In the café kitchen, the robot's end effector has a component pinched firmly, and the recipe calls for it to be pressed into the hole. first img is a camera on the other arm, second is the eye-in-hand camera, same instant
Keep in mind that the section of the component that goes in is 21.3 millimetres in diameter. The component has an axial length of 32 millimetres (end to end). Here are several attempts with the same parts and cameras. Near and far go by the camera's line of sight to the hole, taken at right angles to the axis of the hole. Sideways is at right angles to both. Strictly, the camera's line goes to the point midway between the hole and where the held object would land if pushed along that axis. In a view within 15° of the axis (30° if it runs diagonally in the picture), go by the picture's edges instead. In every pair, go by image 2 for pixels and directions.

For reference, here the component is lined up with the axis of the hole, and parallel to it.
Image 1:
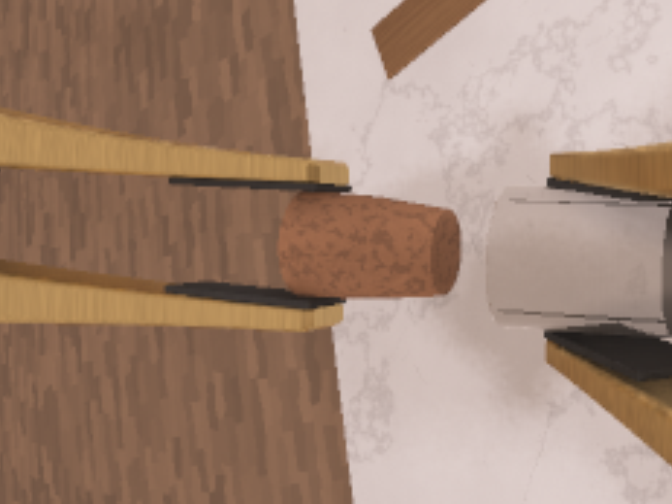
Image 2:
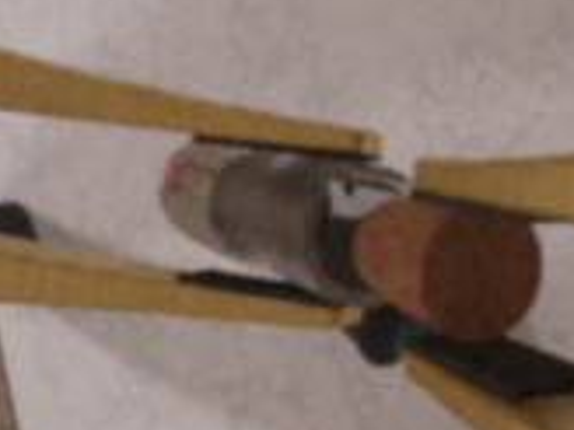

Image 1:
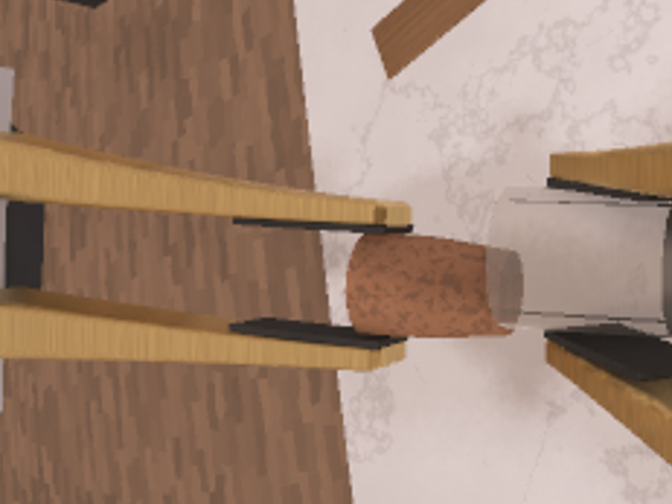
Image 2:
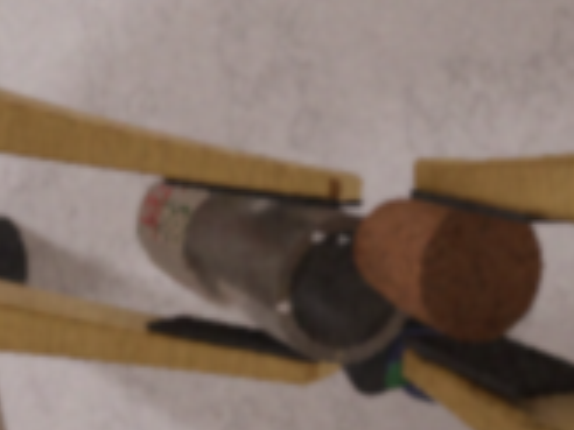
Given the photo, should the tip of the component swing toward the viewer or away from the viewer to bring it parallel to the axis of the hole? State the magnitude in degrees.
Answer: 0 degrees
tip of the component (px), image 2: [398, 245]
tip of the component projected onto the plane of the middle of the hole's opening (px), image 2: [394, 244]
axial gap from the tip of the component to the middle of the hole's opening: 2 mm

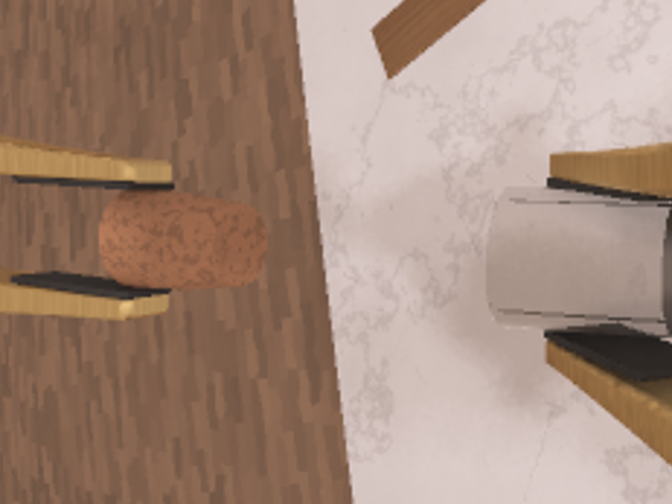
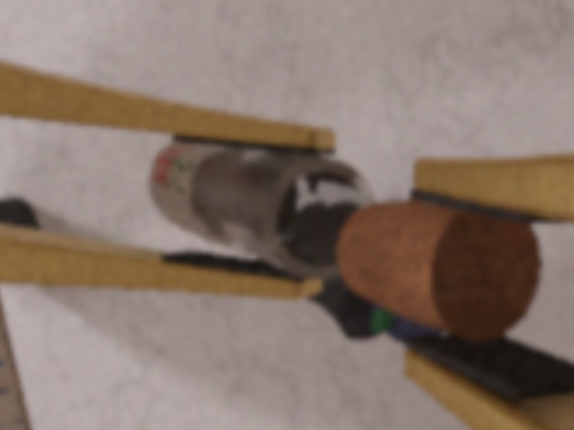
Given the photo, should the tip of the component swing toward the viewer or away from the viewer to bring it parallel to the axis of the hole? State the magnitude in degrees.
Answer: 8 degrees away
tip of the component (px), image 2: [378, 250]
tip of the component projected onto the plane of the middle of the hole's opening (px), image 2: [278, 217]
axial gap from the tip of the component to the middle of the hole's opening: 54 mm

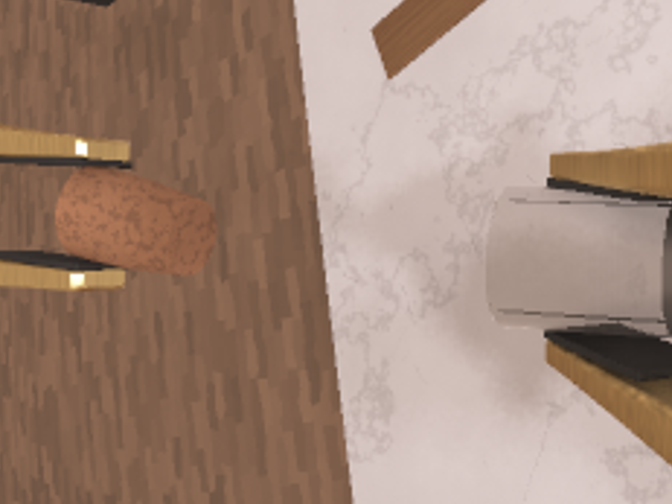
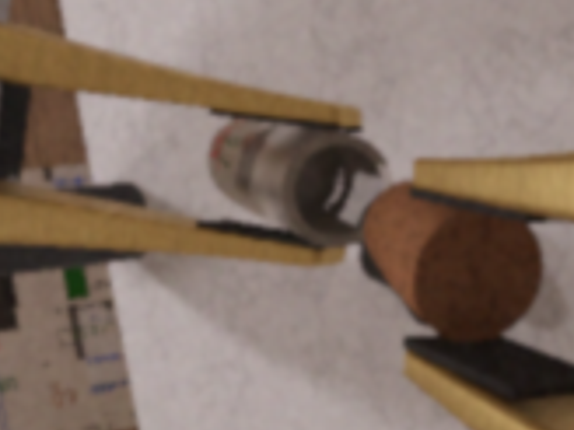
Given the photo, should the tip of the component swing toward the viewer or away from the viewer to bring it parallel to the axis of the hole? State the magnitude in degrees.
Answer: 5 degrees away
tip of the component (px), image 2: [409, 225]
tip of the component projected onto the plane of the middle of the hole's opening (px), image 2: [316, 188]
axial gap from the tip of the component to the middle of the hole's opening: 70 mm

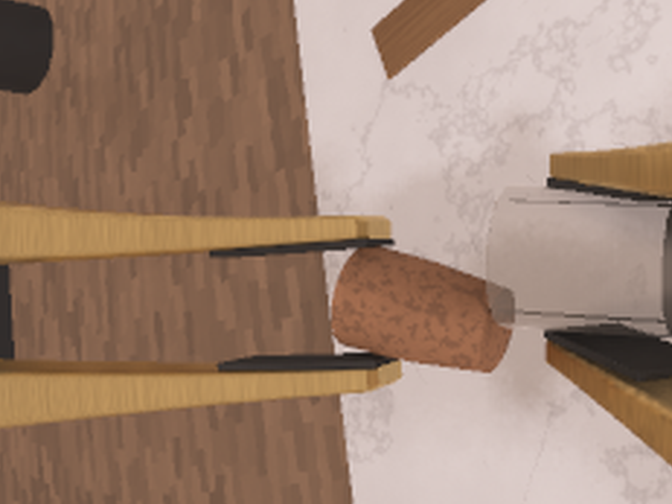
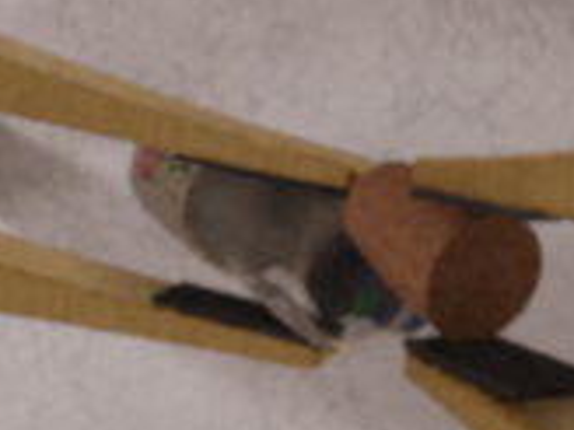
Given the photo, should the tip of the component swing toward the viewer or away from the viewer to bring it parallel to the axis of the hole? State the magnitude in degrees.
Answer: 7 degrees away
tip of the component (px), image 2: [387, 206]
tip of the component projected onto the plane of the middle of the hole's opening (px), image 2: [382, 203]
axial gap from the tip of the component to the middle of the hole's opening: 2 mm

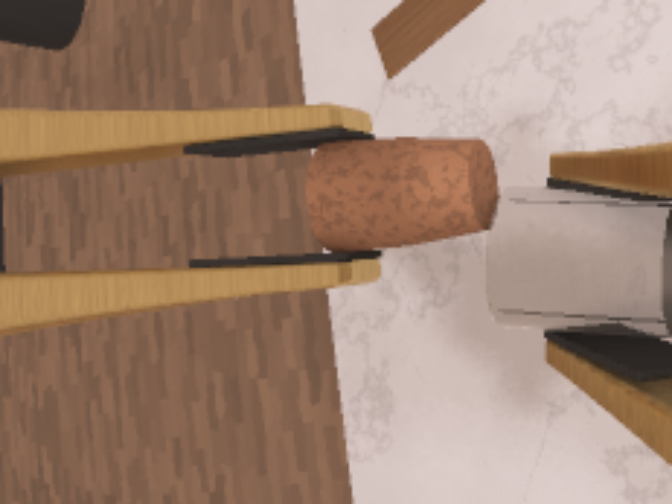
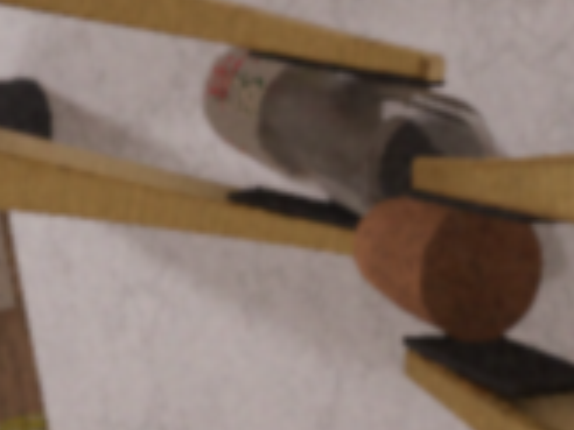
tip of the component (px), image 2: [397, 246]
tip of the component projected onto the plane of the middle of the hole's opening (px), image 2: [390, 242]
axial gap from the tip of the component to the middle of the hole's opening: 3 mm
